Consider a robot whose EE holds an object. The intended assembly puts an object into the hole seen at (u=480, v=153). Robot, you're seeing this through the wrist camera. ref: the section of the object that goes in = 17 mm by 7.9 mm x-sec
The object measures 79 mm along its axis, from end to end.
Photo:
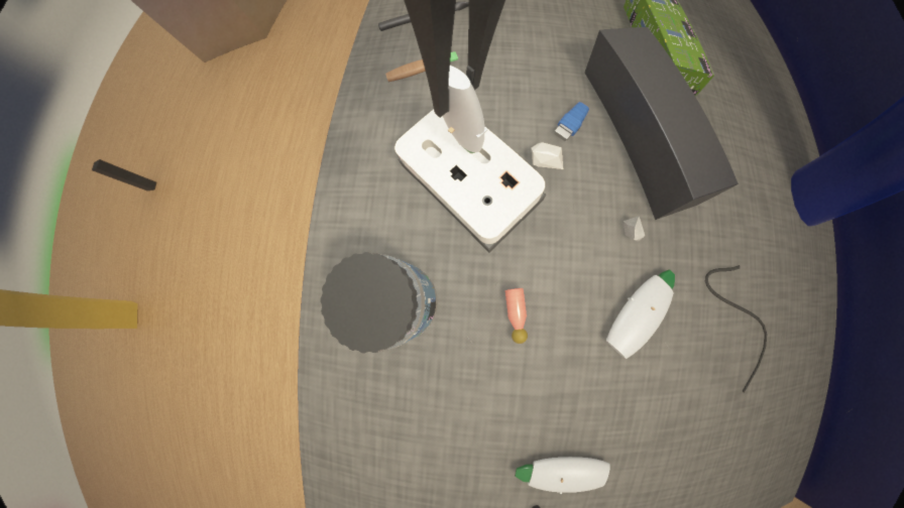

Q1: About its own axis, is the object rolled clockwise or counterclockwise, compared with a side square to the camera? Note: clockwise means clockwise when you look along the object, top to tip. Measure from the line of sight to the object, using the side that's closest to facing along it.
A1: Counterclockwise
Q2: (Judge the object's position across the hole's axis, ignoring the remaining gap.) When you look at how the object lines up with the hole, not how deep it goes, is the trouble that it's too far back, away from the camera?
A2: Yes
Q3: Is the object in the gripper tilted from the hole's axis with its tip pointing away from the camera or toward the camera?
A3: Toward
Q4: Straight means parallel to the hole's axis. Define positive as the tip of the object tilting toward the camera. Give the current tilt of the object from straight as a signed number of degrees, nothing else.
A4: 2.2
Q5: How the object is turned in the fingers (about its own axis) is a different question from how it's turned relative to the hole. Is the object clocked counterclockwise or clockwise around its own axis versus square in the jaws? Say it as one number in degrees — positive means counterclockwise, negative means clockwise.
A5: 0.0
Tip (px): (469, 149)
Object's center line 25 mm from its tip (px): (464, 131)
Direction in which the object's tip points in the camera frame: [0.16, 0.17, 0.97]
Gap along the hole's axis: 0.29 cm
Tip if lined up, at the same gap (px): (479, 151)
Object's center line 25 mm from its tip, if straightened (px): (466, 132)
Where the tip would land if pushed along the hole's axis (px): (469, 151)
